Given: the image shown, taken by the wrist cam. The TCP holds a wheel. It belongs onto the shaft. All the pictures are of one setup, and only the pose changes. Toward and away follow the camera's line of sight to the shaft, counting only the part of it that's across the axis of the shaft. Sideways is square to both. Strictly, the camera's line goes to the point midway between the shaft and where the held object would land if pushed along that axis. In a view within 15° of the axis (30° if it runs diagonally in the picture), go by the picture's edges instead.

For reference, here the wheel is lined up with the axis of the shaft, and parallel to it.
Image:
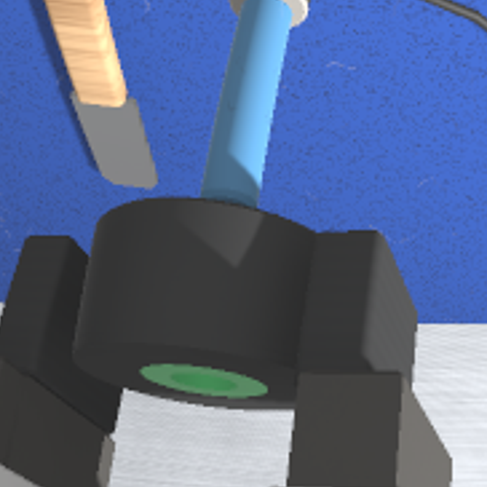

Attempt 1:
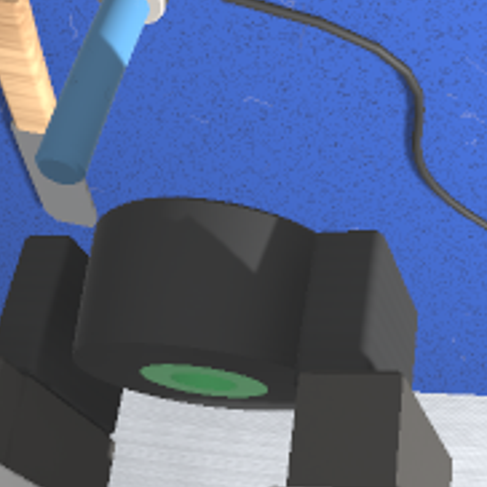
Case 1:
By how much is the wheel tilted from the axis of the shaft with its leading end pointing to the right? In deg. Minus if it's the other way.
-5
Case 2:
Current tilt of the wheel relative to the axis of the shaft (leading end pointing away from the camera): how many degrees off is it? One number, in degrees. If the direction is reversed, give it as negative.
-5

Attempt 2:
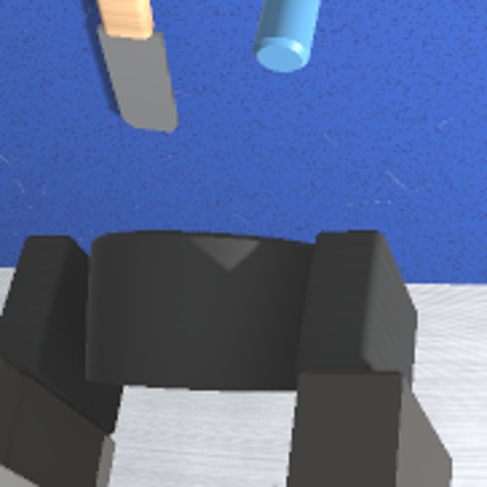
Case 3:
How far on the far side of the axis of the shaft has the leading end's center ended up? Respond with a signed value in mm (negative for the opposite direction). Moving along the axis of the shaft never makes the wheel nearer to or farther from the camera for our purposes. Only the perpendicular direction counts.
7.5
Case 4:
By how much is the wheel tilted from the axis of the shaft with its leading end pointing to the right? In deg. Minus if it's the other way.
-6
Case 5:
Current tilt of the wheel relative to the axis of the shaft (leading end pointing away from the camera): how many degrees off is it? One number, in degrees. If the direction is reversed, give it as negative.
-14

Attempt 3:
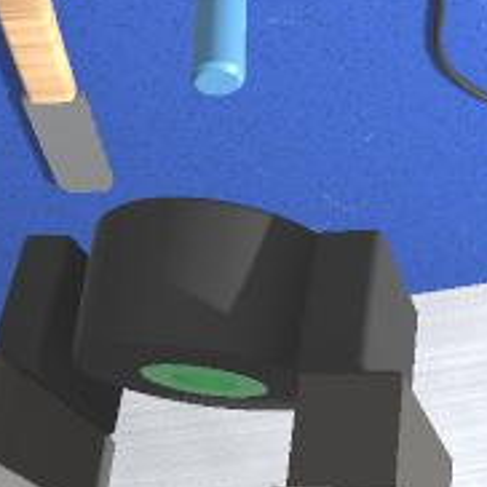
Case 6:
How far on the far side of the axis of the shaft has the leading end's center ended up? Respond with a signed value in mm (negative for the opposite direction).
1.5
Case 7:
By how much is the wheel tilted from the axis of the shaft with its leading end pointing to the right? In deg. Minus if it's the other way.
10
